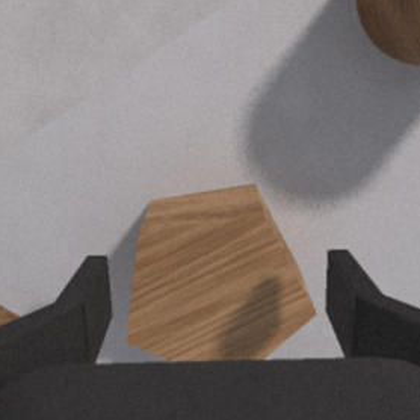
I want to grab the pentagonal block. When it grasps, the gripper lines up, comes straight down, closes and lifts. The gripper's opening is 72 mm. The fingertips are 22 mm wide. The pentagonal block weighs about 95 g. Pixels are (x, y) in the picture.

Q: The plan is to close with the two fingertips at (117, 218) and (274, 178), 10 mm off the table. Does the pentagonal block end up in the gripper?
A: Yes.
